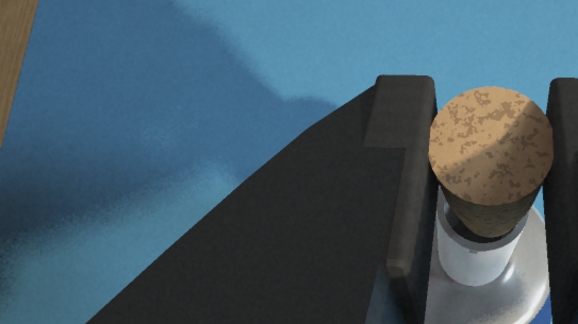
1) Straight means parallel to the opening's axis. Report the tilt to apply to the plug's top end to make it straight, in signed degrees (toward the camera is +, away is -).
-7°
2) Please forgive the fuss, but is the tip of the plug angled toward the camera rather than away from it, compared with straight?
No
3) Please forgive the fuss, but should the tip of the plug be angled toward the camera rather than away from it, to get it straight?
Yes
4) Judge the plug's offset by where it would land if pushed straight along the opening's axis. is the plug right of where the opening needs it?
yes
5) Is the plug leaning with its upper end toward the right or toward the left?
Its upper end is leaning toward the left.
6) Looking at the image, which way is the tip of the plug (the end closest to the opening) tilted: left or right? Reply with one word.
right
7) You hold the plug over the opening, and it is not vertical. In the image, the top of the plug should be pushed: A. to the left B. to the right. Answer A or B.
B
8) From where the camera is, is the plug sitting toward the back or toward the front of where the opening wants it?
front
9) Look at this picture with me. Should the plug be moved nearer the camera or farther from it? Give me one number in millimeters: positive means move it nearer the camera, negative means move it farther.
-1.9 mm
